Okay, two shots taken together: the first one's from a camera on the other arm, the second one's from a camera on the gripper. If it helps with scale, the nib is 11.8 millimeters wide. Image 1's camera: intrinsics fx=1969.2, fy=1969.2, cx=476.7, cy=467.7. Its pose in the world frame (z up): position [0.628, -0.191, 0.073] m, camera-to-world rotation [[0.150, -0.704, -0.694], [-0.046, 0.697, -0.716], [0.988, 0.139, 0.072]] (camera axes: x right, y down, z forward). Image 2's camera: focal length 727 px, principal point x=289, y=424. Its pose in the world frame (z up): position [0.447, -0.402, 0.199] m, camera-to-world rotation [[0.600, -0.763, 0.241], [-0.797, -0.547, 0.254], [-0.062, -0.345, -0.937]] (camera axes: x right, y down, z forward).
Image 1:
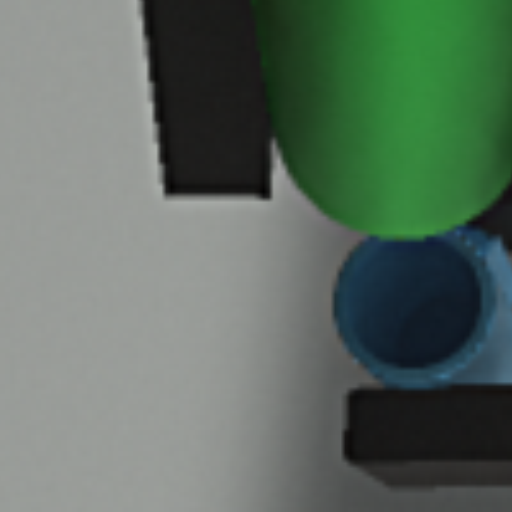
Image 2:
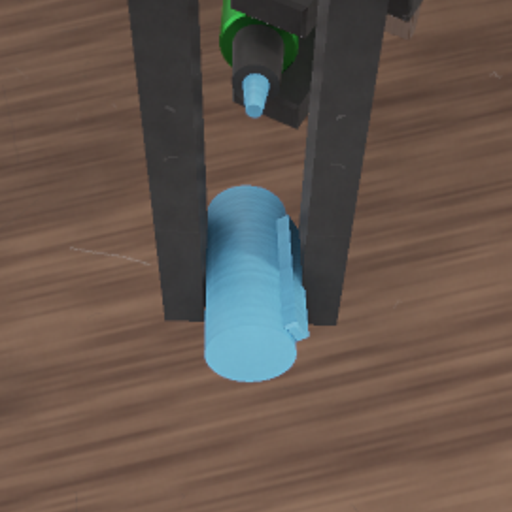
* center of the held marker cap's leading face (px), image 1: x=413, y=301
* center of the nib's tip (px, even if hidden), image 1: x=399, y=204
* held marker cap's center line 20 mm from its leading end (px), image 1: x=442, y=337
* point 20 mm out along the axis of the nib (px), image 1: x=397, y=273
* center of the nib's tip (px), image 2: x=254, y=111
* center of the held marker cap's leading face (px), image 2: x=246, y=216
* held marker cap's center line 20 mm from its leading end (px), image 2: x=248, y=291
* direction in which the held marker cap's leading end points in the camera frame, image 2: [-0.05, -0.84, 0.53]
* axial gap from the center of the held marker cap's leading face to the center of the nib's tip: 29.7 mm
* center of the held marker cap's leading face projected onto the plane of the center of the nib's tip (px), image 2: x=254, y=105
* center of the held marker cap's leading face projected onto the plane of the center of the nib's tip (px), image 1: x=418, y=204
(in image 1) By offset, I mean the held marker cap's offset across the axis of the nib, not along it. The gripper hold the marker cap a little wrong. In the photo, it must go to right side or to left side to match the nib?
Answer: Left side
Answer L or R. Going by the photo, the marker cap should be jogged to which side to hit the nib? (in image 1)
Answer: L
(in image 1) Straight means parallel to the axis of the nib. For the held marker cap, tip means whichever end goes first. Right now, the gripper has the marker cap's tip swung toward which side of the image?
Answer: Left
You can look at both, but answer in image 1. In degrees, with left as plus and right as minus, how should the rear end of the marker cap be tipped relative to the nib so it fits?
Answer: +9.3°
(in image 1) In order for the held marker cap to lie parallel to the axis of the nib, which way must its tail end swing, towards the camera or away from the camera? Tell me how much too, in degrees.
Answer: 4.6 degrees towards
